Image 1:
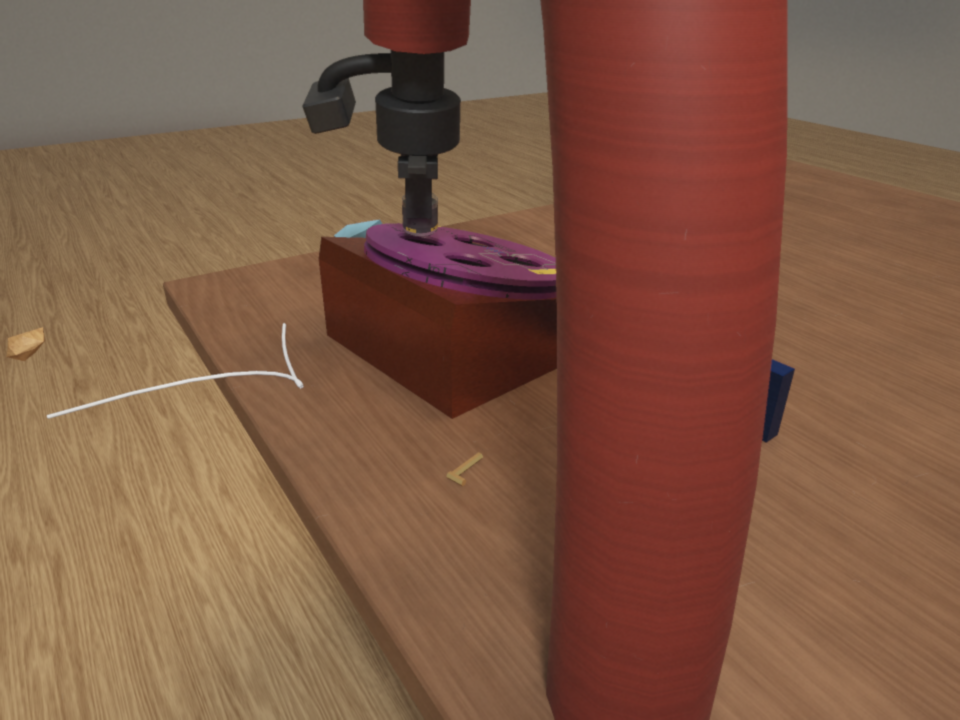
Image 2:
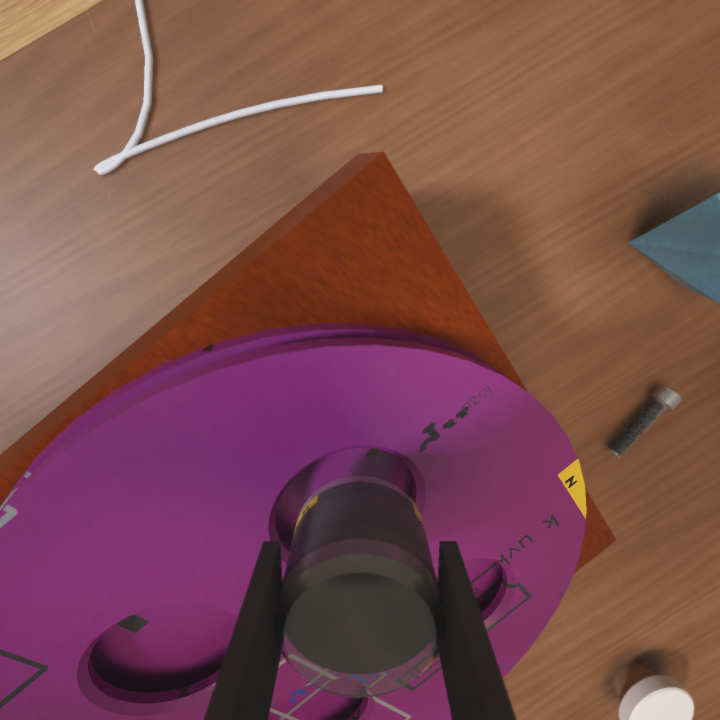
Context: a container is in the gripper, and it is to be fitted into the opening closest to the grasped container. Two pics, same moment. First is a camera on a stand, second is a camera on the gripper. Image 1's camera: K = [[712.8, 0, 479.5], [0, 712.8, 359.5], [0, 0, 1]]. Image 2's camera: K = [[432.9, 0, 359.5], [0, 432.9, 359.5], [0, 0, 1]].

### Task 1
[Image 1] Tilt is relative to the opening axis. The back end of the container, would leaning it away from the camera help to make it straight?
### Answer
Yes
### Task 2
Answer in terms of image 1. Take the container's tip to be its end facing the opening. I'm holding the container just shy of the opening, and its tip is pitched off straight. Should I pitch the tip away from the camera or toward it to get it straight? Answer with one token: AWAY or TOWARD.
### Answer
TOWARD
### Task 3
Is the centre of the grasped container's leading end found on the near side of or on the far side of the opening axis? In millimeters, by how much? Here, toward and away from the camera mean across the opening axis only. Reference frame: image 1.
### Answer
near side, 0.2 mm
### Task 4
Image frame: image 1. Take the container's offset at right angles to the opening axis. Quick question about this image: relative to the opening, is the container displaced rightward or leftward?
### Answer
It's displaced leftward.
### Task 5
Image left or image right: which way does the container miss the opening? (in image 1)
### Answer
Image left
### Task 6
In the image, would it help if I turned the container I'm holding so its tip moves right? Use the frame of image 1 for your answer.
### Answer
No
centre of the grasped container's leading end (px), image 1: [420, 229]
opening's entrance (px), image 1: [421, 239]
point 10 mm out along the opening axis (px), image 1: [423, 228]
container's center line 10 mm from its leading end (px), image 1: [420, 219]
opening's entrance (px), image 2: [351, 514]
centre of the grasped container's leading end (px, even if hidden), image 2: [360, 528]
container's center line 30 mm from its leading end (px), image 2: [360, 631]
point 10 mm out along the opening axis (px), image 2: [362, 543]
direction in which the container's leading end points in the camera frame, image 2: [0.00, -0.24, 0.97]
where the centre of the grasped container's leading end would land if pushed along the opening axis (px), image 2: [351, 506]
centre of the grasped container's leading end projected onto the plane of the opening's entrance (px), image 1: [418, 238]
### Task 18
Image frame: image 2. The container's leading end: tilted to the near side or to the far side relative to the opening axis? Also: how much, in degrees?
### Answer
far side, 15°
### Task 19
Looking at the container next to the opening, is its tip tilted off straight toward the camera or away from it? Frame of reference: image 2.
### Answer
Its tip is tilted off away from the camera.
